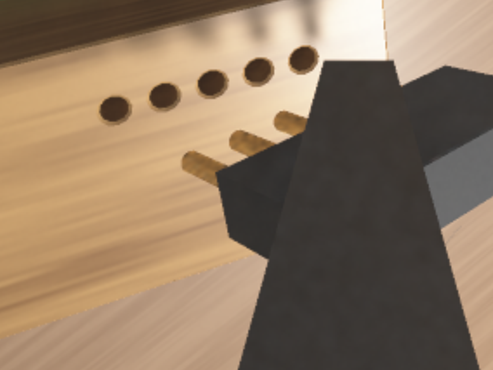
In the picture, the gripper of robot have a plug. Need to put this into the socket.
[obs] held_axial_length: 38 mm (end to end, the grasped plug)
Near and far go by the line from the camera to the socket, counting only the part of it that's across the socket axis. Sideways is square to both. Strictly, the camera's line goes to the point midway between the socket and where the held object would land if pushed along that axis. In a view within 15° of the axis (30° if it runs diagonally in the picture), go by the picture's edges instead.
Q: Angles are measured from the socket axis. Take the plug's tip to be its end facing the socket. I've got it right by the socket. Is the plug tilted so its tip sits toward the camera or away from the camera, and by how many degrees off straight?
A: Tip away from the camera, 6°

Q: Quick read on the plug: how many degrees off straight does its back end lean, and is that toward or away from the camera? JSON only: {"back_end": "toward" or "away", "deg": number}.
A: {"back_end": "toward", "deg": 6}

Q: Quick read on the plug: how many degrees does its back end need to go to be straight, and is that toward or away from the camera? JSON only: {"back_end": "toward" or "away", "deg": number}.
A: {"back_end": "away", "deg": 6}

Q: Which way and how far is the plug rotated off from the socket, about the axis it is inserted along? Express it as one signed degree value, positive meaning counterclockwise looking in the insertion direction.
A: -2°

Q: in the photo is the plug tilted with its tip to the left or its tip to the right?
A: left

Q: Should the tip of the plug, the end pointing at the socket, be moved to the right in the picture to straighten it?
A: Yes

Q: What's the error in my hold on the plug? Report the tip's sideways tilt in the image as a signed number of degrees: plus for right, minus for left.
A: -23°

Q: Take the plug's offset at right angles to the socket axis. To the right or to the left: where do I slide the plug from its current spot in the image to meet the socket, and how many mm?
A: To the left, 7.1 mm

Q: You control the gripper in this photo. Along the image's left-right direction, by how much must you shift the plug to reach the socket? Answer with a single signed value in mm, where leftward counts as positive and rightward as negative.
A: +7.1 mm

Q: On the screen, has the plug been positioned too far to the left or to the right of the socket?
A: It has been positioned too far to the right.
